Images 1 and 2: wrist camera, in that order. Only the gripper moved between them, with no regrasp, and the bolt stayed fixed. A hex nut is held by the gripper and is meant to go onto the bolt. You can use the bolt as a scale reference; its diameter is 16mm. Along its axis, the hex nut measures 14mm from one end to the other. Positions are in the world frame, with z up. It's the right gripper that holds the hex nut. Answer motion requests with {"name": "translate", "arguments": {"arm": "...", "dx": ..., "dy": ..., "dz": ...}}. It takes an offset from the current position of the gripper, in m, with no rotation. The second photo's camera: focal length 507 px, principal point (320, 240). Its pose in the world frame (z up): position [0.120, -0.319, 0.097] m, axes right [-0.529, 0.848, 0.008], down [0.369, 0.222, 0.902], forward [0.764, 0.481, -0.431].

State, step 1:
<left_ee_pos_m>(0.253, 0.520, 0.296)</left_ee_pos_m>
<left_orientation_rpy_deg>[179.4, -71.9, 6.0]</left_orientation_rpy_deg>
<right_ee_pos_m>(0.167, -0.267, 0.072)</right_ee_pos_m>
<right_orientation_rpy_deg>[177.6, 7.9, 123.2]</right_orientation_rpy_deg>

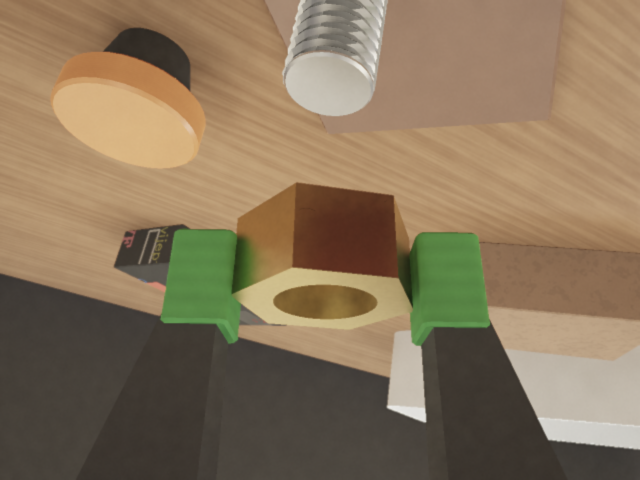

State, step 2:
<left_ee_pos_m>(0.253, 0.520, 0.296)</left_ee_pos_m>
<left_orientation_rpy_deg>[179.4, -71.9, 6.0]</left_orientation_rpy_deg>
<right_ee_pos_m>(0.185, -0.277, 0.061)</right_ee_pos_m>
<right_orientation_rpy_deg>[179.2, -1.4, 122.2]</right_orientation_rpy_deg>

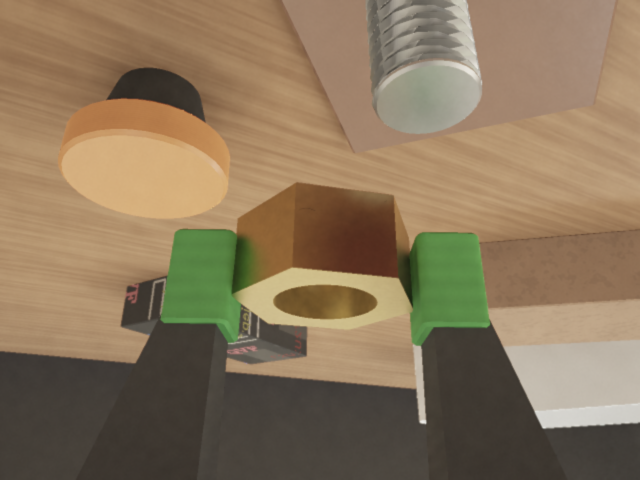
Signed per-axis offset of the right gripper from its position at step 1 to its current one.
(0.018, -0.010, -0.011)
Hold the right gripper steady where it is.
{"name": "translate", "arguments": {"arm": "right", "dx": 0.000, "dy": 0.000, "dz": 0.000}}
